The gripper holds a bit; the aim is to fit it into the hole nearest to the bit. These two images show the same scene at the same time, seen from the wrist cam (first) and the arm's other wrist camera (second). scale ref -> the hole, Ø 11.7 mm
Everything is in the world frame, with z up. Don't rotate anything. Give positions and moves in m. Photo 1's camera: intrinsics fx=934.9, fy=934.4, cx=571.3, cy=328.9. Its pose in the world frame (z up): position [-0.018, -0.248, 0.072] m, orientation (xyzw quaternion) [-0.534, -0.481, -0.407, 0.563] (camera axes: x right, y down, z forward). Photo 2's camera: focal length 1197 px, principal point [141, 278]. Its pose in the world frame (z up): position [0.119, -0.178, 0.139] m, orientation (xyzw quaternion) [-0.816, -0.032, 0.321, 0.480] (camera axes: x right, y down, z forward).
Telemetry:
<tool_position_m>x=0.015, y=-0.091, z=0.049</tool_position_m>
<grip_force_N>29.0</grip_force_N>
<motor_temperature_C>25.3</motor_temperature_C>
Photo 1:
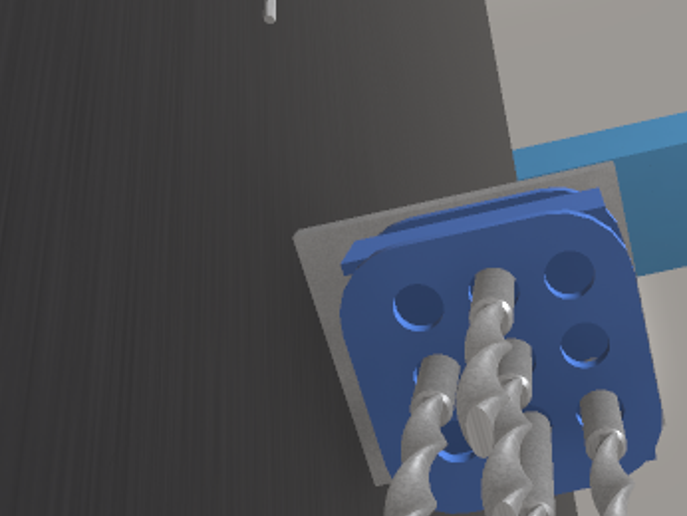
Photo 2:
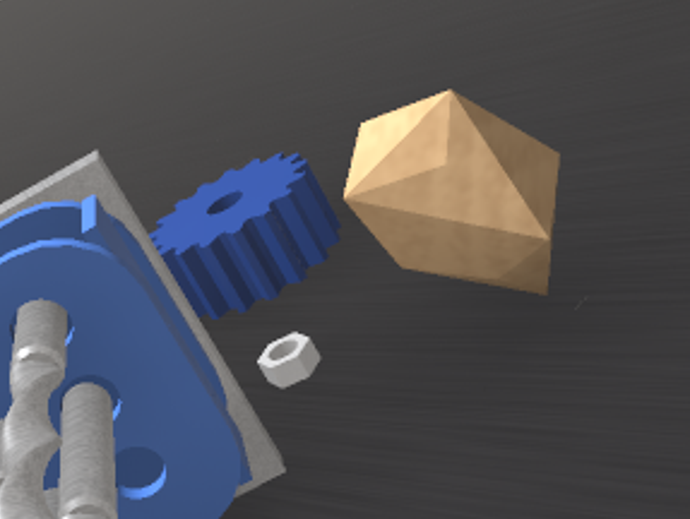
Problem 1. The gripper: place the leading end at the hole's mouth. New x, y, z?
x=0.015, y=-0.090, z=0.048
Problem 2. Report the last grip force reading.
29.0 N
